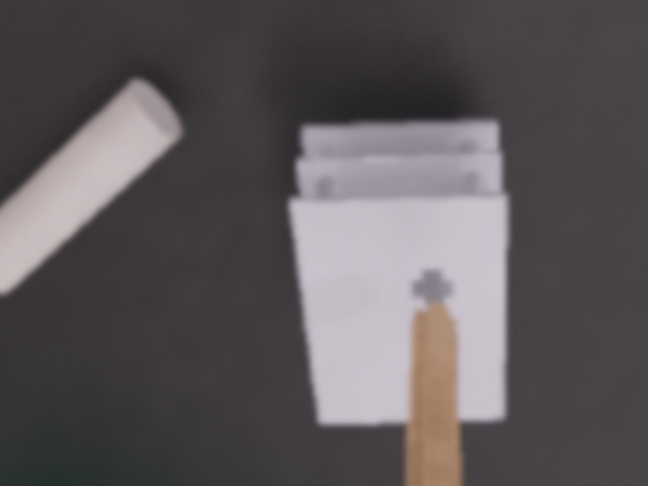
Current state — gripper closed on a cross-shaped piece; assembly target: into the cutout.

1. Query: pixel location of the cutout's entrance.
x=432, y=289

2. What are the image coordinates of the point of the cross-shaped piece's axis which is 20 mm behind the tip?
x=433, y=391

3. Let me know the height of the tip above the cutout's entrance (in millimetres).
18

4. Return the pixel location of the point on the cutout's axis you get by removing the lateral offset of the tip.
x=433, y=340

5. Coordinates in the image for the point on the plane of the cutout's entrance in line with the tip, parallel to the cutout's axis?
x=433, y=270

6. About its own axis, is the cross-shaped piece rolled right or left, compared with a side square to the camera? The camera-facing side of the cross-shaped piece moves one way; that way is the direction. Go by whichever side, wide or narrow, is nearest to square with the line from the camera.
Right

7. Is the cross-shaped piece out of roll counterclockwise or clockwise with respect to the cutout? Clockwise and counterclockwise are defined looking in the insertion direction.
Clockwise

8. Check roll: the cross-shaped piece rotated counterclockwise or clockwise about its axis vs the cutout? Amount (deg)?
18 degrees clockwise

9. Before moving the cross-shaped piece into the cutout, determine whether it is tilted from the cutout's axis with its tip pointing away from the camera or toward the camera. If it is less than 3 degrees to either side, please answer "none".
Toward

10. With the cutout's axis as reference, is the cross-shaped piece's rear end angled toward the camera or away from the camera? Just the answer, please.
Away

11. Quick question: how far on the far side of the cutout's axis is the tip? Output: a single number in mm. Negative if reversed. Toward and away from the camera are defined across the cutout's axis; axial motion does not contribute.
-4

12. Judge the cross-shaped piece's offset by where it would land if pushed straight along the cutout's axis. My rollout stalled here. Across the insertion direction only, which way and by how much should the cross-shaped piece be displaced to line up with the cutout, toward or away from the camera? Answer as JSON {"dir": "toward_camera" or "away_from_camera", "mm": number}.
{"dir": "away_from_camera", "mm": 4}

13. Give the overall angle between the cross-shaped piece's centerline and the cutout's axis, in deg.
4

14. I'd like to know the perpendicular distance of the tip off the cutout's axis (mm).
4
